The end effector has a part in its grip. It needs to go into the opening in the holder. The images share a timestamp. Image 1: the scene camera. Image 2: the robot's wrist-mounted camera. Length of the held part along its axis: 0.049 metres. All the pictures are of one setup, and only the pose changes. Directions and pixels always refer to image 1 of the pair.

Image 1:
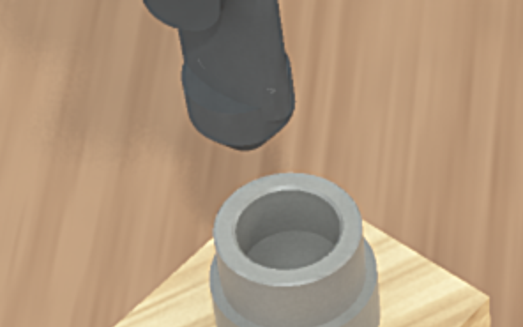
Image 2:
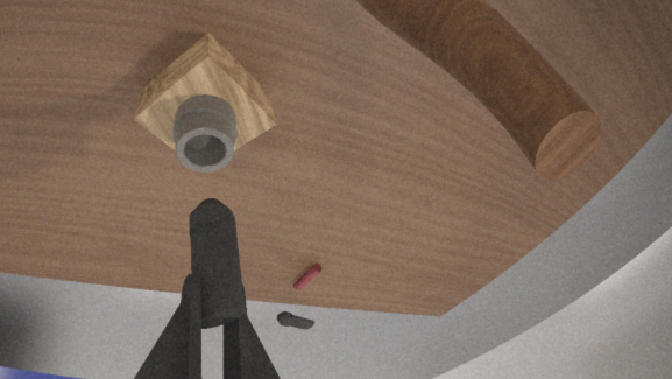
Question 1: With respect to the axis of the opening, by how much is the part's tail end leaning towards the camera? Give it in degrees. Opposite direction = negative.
3
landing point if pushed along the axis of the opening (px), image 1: (261, 241)
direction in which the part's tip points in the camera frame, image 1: [0.01, 0.51, 0.86]
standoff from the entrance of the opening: 27.2 mm

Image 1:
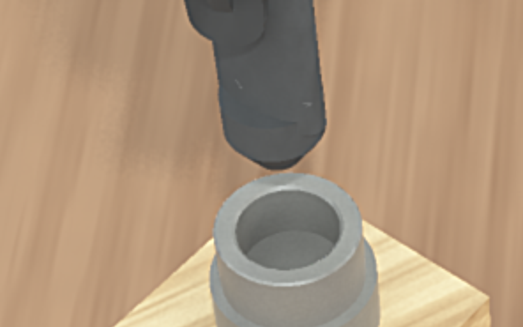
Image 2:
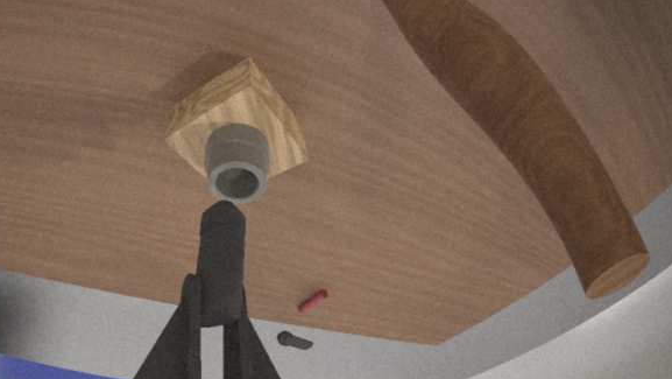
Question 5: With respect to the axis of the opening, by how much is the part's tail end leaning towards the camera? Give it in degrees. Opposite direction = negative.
-2
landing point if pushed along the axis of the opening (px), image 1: (285, 206)
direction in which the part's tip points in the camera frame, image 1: [0.01, 0.58, 0.82]
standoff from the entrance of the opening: 13.5 mm
